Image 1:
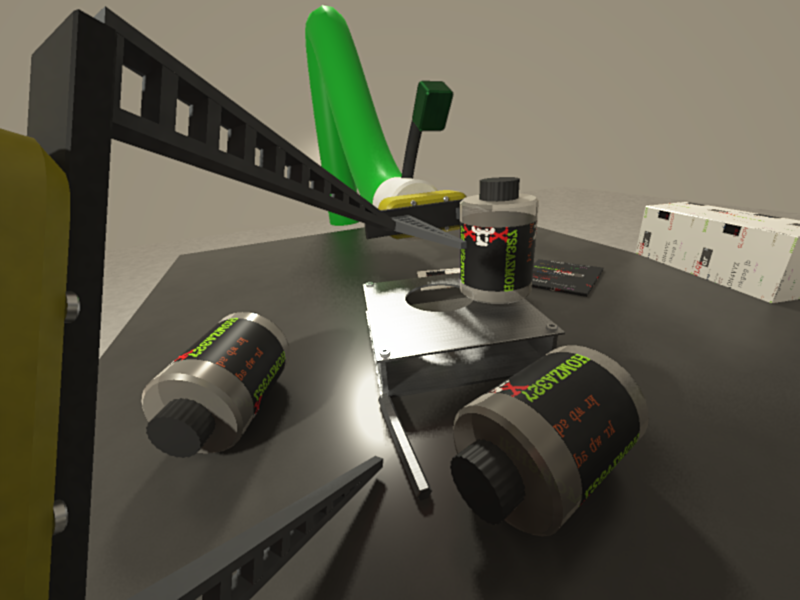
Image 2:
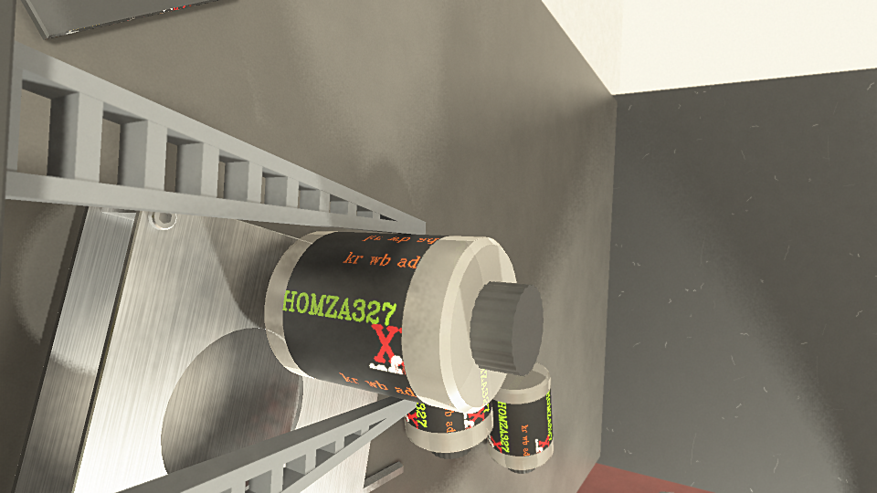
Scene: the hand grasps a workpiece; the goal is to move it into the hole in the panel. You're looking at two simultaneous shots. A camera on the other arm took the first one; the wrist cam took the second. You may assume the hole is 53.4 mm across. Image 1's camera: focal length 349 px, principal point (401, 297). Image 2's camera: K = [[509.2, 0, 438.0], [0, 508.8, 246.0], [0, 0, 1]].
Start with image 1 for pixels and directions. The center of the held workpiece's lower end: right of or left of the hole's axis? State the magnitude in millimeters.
41.4 mm right
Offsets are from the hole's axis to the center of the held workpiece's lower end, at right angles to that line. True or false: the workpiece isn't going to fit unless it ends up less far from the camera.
False
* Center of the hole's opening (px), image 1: (439, 296)
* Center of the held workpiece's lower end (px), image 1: (494, 290)
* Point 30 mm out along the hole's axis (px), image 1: (437, 259)
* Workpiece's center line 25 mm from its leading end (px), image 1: (496, 258)
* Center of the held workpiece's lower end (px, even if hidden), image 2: (317, 302)
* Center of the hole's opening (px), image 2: (242, 411)
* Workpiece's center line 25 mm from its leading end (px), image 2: (374, 309)
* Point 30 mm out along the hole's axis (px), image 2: (312, 433)
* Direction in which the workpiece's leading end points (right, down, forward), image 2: [-0.87, -0.04, 0.50]
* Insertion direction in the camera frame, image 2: [-0.87, -0.04, 0.50]
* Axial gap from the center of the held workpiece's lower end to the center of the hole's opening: 7.0 mm
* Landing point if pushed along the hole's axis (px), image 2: (302, 300)
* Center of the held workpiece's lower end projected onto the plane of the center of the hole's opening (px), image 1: (494, 299)
